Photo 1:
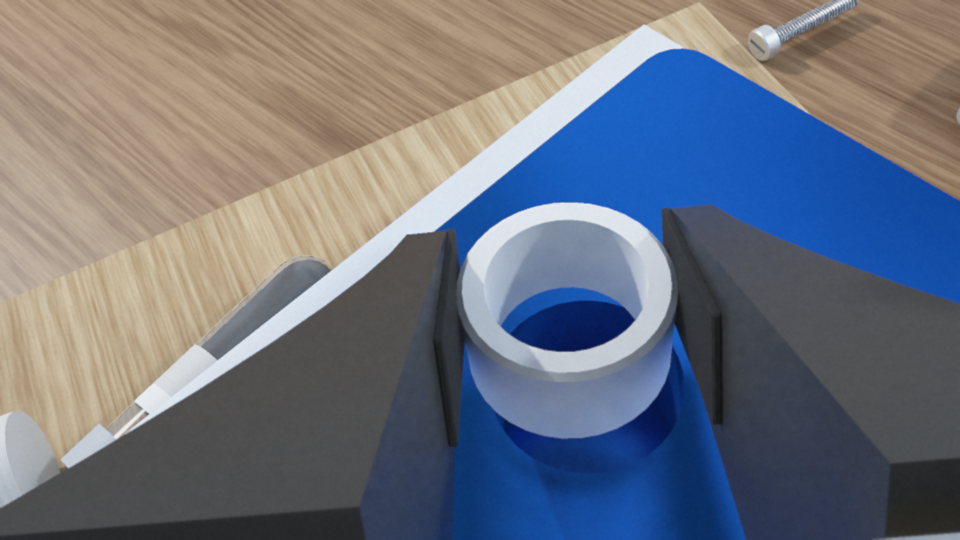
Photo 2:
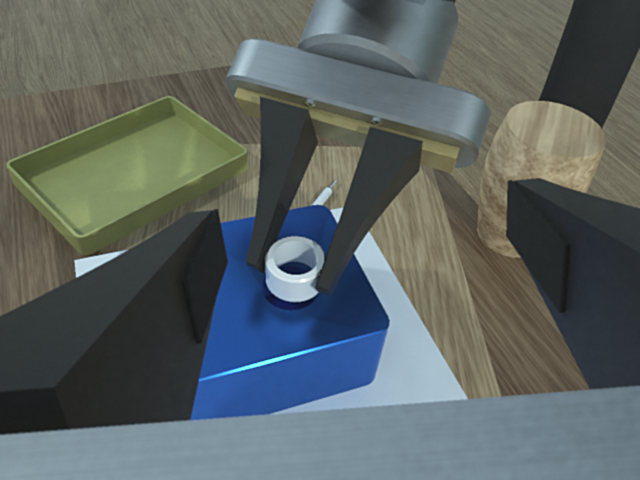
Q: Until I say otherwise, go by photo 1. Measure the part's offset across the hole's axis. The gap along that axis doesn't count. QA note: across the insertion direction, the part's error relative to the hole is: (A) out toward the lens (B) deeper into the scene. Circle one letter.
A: B
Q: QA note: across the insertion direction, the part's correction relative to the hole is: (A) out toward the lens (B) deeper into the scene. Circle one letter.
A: A
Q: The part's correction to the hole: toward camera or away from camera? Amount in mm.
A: Toward camera, 1 mm.
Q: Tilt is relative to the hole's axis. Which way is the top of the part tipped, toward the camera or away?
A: away
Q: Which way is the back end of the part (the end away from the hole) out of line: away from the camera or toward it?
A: Away from the camera
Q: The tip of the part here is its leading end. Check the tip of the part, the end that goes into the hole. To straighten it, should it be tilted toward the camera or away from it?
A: Away from it
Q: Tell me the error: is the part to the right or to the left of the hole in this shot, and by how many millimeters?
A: To the left, 2 millimeters
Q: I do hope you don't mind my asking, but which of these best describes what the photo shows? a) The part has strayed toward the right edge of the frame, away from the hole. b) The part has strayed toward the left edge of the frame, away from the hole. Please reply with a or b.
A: b
